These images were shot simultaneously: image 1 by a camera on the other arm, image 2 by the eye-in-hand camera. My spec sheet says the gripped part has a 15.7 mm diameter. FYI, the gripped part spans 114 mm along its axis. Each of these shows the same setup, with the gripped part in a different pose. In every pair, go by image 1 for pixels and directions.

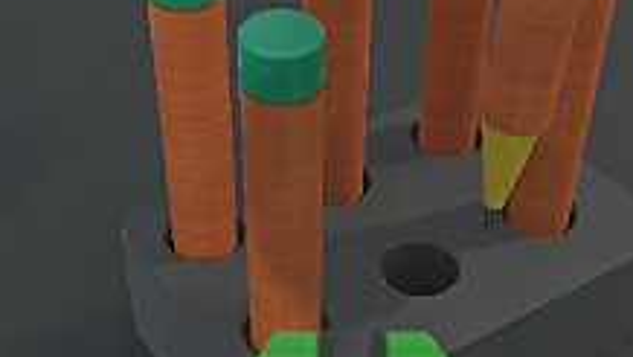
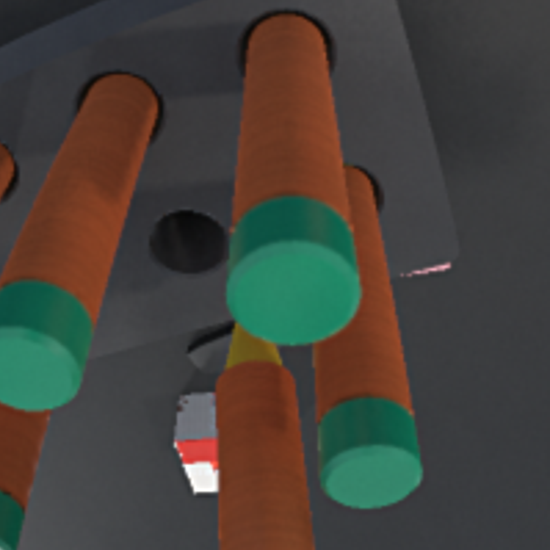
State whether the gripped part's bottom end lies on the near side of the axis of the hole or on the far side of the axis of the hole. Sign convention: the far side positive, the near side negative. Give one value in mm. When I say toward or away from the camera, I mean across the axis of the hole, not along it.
3.1
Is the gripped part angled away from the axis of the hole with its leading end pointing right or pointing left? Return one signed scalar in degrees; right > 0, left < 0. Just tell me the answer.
-4
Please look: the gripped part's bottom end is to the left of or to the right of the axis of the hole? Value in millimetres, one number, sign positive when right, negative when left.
14.7
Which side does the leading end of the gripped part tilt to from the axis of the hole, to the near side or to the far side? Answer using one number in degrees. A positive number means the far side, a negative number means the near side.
-2
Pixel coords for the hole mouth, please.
(419, 266)

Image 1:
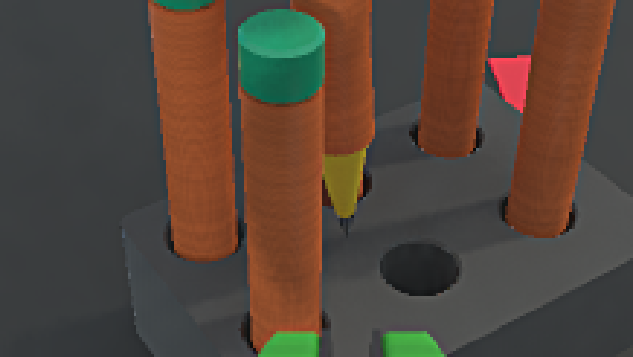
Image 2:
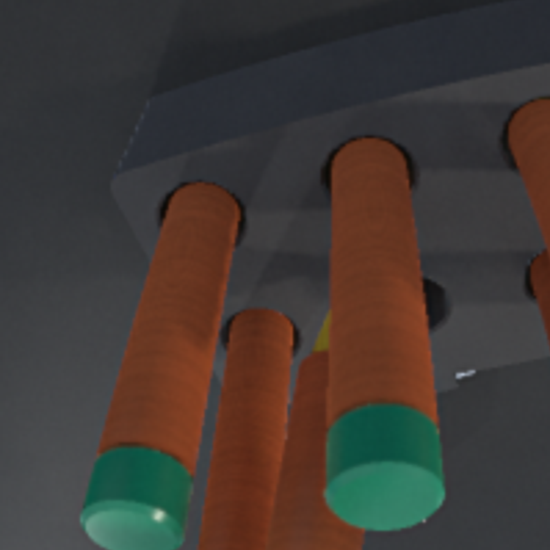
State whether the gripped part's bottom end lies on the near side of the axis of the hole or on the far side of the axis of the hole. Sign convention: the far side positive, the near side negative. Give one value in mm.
7.6
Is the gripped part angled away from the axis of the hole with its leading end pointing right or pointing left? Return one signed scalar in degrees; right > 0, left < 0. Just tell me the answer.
4
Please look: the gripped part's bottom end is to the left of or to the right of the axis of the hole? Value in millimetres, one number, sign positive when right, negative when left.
-18.0
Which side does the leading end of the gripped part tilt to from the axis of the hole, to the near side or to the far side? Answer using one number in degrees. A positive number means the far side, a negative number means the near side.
4
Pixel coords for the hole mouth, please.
(419, 266)

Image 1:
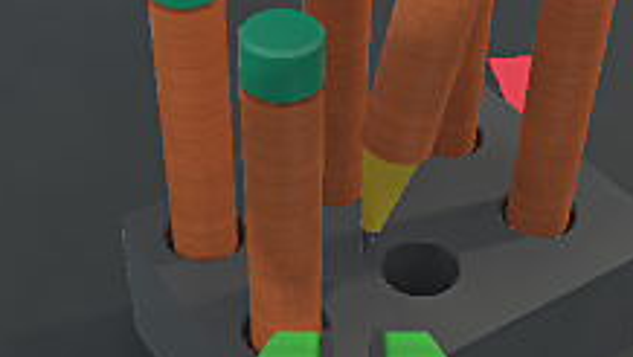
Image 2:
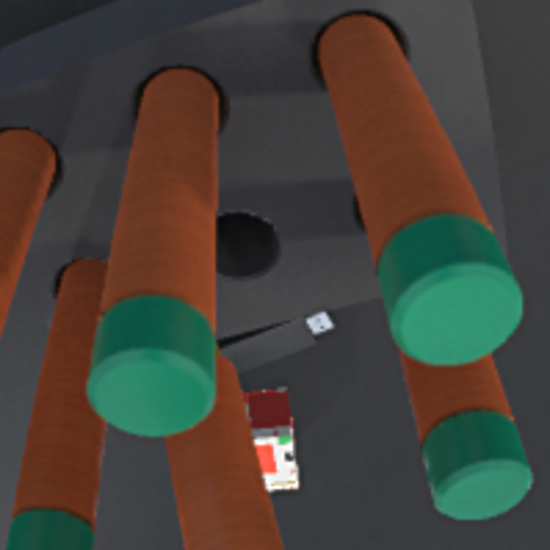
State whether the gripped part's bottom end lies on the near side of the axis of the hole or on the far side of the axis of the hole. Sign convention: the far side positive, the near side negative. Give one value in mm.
-5.2
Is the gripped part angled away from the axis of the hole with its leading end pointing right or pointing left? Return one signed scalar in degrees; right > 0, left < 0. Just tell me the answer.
-10
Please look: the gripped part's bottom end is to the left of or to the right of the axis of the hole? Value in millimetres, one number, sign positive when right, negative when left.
-13.5
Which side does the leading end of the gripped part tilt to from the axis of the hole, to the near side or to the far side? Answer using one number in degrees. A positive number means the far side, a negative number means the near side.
-1
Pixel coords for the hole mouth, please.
(419, 266)

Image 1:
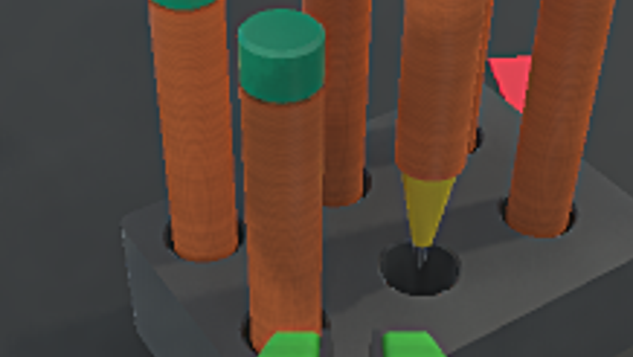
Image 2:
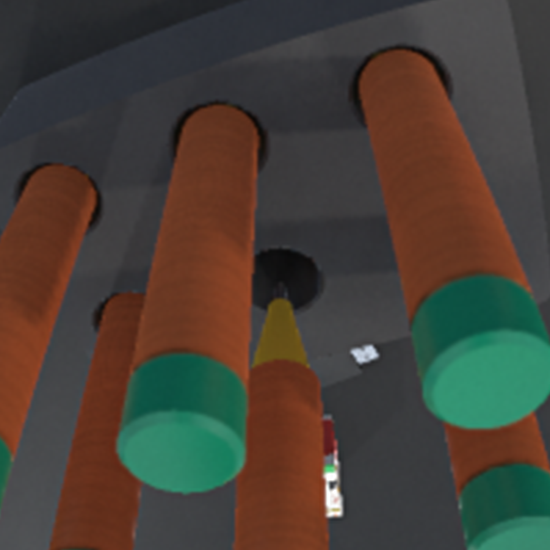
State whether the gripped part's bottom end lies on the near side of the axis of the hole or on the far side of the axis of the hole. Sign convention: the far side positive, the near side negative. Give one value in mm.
0.0
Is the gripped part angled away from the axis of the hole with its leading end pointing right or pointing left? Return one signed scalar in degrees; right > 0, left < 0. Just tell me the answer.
0
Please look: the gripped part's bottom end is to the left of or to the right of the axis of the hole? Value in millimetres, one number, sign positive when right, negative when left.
0.0
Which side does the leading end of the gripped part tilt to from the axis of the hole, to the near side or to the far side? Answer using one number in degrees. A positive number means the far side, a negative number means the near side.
0
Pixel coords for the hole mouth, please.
(419, 266)

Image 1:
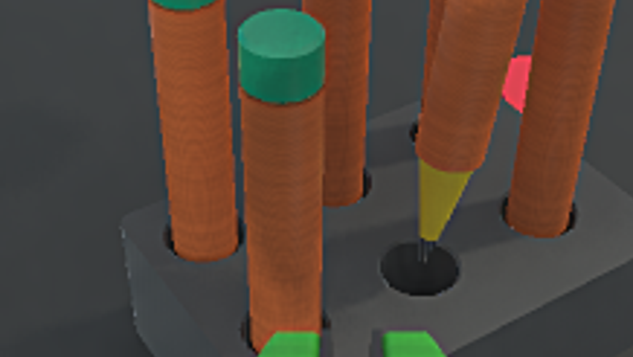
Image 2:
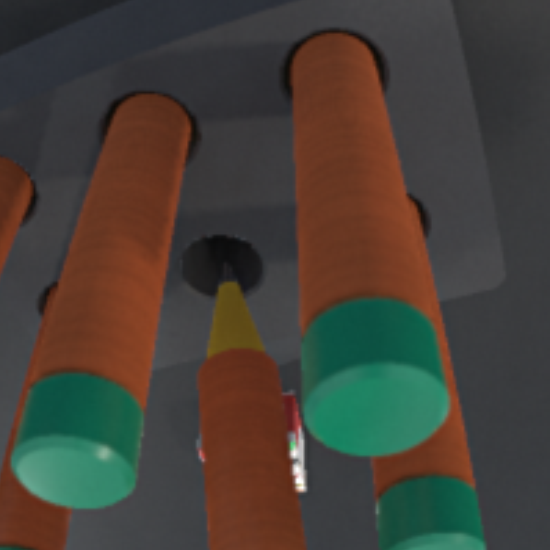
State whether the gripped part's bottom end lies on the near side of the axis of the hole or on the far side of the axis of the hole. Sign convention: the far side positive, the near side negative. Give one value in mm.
1.9
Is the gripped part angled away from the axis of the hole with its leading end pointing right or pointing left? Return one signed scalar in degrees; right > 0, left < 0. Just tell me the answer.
-6
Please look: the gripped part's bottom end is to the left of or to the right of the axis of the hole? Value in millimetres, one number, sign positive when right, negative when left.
0.7
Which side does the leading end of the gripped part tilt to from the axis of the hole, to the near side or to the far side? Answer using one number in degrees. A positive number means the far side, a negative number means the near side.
-3
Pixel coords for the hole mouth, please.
(419, 266)
